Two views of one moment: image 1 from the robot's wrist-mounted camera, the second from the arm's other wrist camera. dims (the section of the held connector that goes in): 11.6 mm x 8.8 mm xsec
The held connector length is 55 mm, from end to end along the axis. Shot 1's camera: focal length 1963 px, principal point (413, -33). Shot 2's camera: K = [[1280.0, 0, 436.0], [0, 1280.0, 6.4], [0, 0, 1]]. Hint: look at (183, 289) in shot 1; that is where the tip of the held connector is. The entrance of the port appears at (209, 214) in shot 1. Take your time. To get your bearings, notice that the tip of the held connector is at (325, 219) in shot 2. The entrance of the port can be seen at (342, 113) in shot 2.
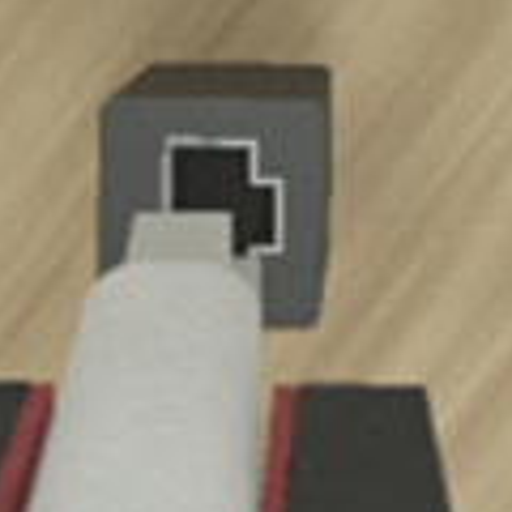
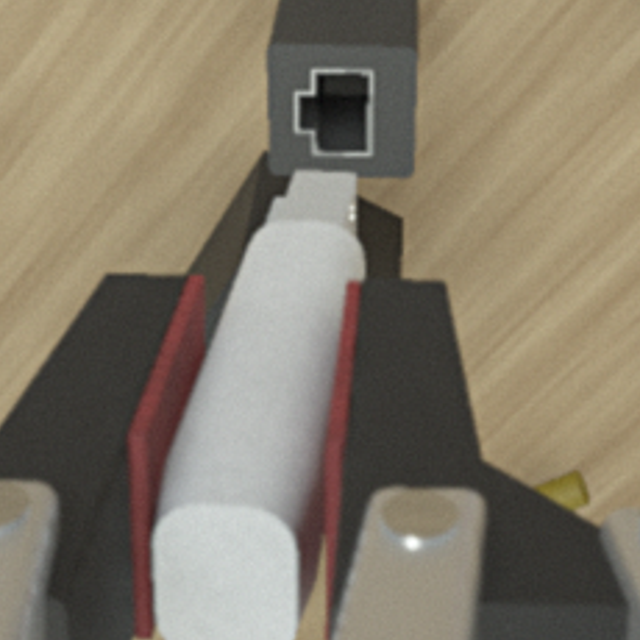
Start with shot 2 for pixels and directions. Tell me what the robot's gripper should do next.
Tilt the held connector's rear end 4° right and 8° to the far side, pivoting on its tip. Move the held connector 1.1 mm to the far side. Then slide it straight in.
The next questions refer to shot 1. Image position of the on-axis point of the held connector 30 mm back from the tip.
(158, 479)
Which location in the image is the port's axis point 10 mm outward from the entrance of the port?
(198, 236)
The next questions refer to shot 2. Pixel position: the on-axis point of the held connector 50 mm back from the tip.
(239, 535)
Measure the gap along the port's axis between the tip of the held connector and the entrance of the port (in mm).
24.4 mm
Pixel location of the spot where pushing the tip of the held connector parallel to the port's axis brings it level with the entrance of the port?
(339, 105)
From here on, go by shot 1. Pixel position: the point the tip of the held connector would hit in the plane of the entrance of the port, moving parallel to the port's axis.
(212, 227)
